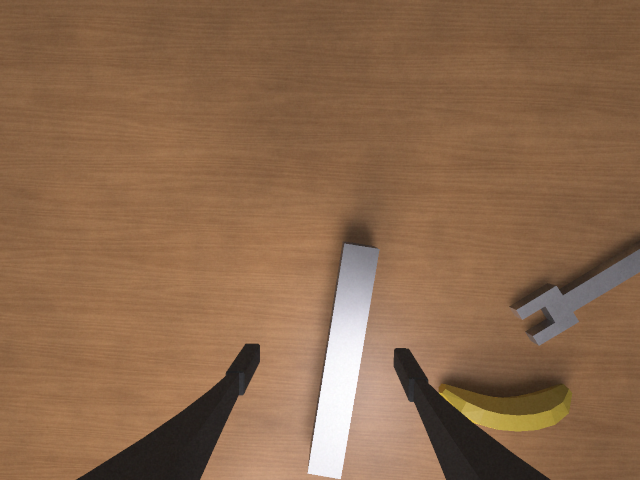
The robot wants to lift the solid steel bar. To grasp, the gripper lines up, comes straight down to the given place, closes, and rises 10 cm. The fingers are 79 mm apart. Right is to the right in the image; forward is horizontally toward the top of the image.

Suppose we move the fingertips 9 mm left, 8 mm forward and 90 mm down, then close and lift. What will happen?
A finger hits the solid steel bar on the way in.

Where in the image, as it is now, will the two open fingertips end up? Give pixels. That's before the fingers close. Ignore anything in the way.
(274, 299) and (361, 301)

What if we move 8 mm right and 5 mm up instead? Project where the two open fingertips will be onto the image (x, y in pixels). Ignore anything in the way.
(272, 357) and (410, 362)

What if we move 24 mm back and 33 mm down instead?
(271, 365) and (381, 368)
